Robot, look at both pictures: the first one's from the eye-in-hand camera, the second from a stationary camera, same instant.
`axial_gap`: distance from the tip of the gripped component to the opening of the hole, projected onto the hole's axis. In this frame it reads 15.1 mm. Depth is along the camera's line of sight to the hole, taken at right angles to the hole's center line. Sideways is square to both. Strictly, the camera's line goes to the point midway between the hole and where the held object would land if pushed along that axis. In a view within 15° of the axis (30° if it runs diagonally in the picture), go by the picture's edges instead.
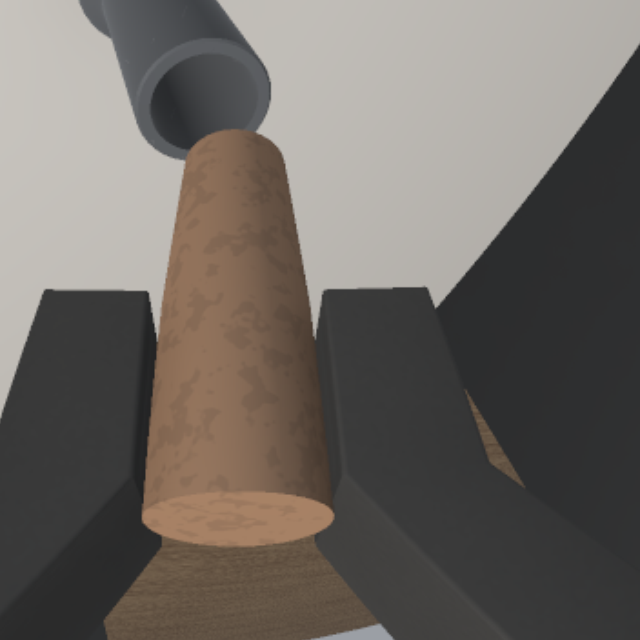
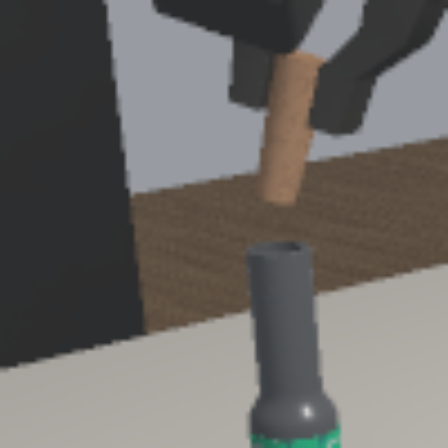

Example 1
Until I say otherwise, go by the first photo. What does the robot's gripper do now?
Tilt the gripped component's tail end 17° to the right, pivoting on its tip. Shift the gripped component 0.8 mm nearer to the camera. Then push it straight in.

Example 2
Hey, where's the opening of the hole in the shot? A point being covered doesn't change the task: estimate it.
(205, 103)

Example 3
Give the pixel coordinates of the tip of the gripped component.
(234, 168)

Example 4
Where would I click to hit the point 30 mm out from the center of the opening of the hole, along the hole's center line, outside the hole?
(273, 241)

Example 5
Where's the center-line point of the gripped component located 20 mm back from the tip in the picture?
(235, 299)

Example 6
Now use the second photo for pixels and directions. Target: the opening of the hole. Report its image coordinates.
(277, 247)

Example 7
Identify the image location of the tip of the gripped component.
(274, 198)

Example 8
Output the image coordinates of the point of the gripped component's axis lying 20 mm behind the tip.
(288, 133)

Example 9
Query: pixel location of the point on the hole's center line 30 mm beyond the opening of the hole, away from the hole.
(268, 149)

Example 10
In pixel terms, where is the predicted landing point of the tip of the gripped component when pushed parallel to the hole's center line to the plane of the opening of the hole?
(278, 247)

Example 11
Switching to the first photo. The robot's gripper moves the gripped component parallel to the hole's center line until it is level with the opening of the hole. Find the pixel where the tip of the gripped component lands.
(205, 109)
